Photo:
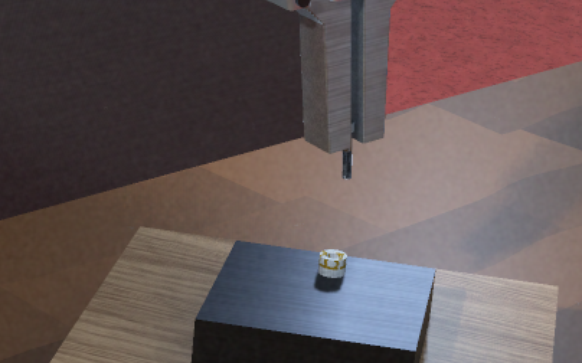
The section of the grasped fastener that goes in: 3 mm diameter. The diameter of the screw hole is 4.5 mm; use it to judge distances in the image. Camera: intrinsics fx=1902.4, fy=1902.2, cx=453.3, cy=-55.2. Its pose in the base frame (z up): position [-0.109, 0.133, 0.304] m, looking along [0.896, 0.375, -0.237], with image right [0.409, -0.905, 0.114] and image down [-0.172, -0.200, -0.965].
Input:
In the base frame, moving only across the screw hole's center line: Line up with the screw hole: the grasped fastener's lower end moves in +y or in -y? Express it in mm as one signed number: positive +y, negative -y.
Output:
-0.2
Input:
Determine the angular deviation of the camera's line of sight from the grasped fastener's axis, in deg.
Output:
65.2°
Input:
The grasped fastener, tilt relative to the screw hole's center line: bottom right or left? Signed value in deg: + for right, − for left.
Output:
5.4
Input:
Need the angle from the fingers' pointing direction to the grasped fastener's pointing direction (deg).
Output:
0.0°
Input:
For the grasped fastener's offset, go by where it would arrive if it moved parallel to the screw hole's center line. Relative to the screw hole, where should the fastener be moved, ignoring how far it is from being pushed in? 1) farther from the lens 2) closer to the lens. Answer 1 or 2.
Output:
2
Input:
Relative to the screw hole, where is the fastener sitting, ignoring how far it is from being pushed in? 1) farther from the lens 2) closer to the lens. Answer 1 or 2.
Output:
1
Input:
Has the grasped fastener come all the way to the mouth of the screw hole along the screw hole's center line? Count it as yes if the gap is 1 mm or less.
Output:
No
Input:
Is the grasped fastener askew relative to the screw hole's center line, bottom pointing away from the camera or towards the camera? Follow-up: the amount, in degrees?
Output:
Unclear from this view: probably between 19.0° towards and 9.0° away. I'd look again from closer, or from another side.
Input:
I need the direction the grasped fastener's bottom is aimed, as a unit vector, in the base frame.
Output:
[0.10, -0.06, -0.99]
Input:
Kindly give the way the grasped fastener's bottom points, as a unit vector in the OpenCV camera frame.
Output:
[-0.02, 0.95, 0.30]
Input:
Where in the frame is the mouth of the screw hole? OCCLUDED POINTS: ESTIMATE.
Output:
(333, 254)
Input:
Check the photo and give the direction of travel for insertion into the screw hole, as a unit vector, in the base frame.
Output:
[0.00, 0.00, -1.00]
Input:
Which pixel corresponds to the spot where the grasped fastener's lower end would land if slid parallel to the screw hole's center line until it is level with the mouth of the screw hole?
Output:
(339, 250)
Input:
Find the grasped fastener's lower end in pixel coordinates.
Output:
(347, 177)
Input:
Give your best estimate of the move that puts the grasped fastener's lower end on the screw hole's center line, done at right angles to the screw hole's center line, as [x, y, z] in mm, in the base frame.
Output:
[-4.2, -0.2, 0.0]
